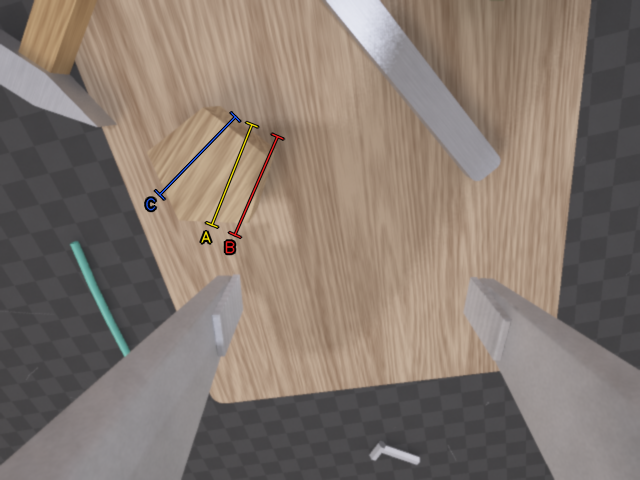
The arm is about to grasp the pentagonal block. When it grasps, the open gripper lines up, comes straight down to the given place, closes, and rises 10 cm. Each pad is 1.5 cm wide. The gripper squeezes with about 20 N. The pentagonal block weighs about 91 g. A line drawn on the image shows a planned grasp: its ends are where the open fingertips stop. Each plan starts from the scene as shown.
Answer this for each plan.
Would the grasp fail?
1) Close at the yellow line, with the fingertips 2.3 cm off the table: No
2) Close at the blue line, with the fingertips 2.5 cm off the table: No
